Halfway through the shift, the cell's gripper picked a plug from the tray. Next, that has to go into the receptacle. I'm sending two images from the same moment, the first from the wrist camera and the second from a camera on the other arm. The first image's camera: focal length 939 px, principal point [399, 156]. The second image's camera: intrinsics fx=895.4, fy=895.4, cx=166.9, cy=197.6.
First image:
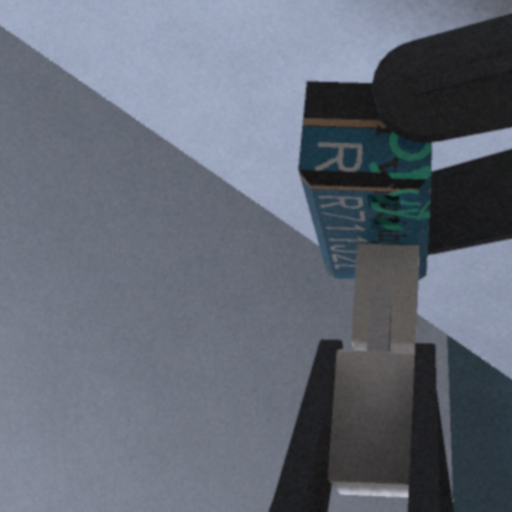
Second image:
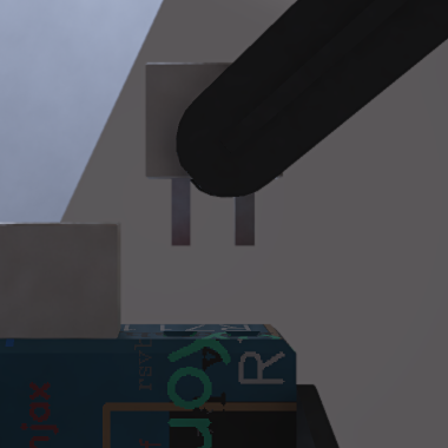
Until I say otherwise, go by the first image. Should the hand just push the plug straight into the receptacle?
Yes. It's lined up and straight, so push it straight in.
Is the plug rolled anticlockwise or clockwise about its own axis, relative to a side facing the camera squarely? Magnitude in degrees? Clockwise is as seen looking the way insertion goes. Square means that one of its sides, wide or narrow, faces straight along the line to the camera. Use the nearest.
anticlockwise, 3 degrees
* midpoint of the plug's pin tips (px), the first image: [381, 298]
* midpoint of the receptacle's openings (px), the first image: [386, 213]
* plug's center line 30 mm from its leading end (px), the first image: [373, 467]
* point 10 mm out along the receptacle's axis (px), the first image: [383, 262]
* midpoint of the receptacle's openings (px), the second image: [212, 334]
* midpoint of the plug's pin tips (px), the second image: [212, 245]
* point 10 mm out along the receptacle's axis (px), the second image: [212, 281]
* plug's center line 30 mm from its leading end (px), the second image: [212, 86]
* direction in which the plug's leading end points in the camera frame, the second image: [0.00, 1.00, 0.00]
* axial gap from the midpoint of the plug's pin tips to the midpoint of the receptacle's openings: 16.8 mm
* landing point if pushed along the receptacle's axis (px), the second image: [212, 334]
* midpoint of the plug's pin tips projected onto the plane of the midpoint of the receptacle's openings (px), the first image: [386, 213]
